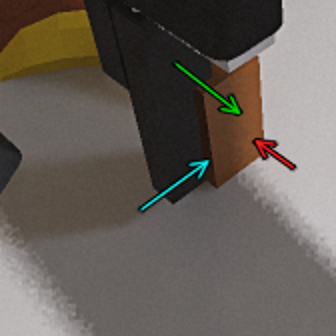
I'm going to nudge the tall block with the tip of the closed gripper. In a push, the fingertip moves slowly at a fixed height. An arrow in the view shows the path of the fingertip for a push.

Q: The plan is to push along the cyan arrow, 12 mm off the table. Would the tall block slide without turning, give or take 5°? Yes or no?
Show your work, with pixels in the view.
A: The push goes from (141, 209) to (207, 161).
In the view, it goes mostly right.
The center of mass is at (225, 117). Projected to the push's height, it's at (228, 147).
The push's line passes through the center of mass.
Pushing right, through the center of mass, slides it with almost no turn.
Answer: Yes
